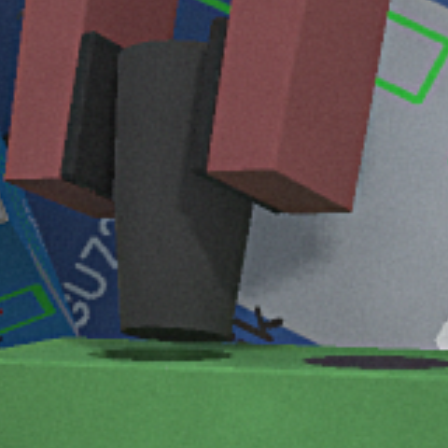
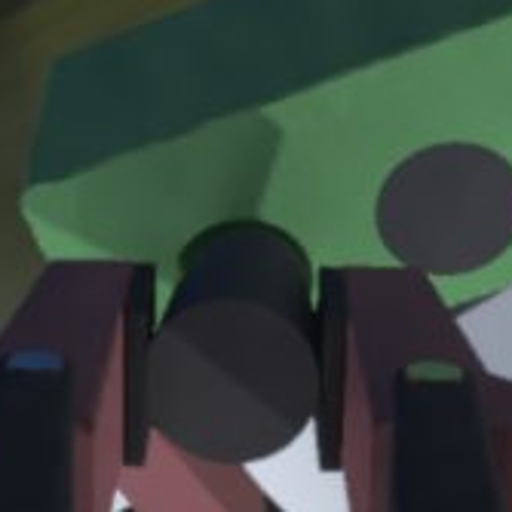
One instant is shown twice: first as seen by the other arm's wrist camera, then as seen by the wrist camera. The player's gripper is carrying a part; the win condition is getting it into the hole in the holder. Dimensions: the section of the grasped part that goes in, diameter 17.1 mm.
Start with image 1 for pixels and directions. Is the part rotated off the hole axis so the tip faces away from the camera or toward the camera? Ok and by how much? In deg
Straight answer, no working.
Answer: Toward, 12°
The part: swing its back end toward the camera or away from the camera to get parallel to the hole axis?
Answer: Toward
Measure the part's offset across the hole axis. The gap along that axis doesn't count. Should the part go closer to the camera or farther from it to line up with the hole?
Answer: Closer
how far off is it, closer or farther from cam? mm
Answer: farther, 0.9 mm
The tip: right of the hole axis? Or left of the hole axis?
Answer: Right
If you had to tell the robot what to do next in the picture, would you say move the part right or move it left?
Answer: I'd say move it left.
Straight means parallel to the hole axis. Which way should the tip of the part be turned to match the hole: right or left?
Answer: Right
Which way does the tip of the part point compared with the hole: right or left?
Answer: Left
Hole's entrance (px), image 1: (161,354)
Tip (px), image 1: (175,335)
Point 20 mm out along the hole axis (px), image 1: (161,187)
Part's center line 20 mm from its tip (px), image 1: (185,173)
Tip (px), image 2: (249,279)
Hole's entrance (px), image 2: (242,282)
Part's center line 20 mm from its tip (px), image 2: (238,336)
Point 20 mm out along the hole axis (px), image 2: (246,371)
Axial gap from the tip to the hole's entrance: 2.3 mm
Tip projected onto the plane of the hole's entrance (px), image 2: (248,269)
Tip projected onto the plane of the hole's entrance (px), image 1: (175,354)
